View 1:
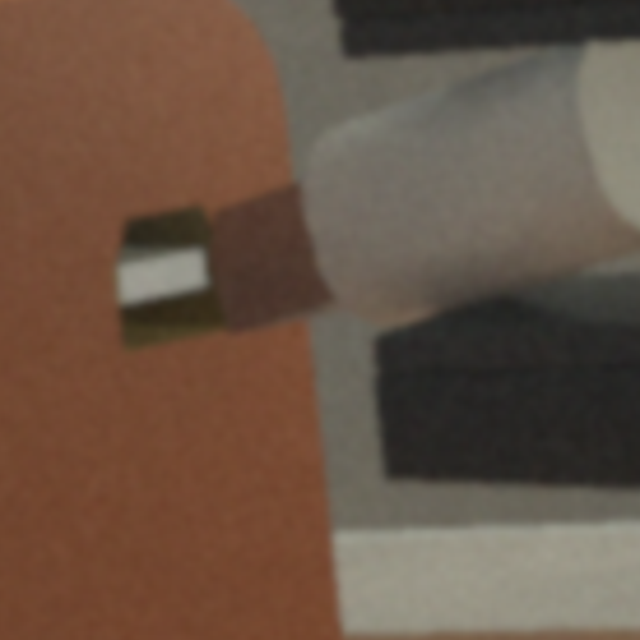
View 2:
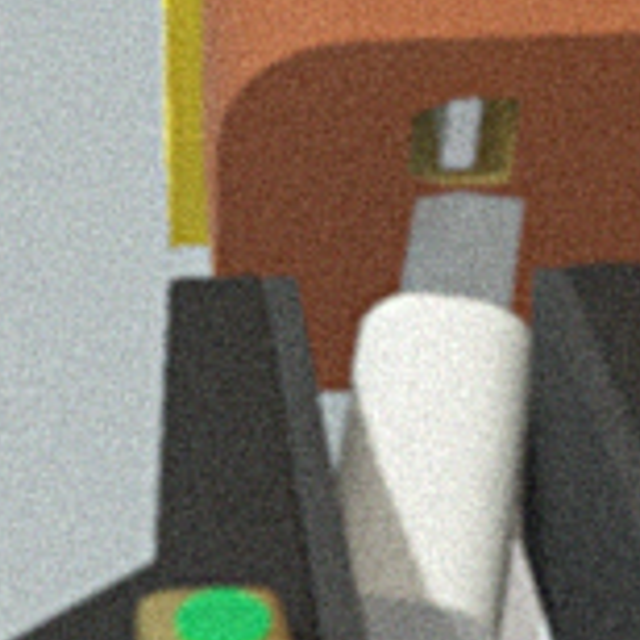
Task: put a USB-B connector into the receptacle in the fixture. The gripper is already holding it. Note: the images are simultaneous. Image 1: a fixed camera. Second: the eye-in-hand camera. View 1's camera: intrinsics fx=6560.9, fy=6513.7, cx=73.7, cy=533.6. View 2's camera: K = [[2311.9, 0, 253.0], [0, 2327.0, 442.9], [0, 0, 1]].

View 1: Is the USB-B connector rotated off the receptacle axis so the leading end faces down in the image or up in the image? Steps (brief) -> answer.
Leading end at (264, 265)
30 mm back along its center line: (597, 150)
If it were straight, that would be at (619, 276)
The difference has a component of 124.5 px up in the image
At about 18.33 px/mm, that's 124.5 / 18.33 = 6.8 mm
Its tail end leans asin(6.8 / 30) = 13° that way, so its leading end points down in the image
So: down

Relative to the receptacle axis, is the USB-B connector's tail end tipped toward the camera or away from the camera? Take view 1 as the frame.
toward
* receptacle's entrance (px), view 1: (171, 276)
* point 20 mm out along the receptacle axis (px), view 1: (394, 283)
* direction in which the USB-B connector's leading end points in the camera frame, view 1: [-0.58, 0.18, 0.80]
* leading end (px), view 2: (465, 231)
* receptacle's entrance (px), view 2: (462, 142)
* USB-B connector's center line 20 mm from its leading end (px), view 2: (432, 451)
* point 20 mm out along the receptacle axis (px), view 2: (498, 351)
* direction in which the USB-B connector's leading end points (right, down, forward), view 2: [0.16, -0.77, 0.62]
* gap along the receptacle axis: 8.8 mm
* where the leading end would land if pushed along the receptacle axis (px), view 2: (450, 144)
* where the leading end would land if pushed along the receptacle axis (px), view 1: (168, 262)

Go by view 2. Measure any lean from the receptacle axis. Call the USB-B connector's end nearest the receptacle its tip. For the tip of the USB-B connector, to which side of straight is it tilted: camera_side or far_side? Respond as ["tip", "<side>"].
["tip", "far_side"]

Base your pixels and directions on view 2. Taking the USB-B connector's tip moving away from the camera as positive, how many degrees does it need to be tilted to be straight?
-3°
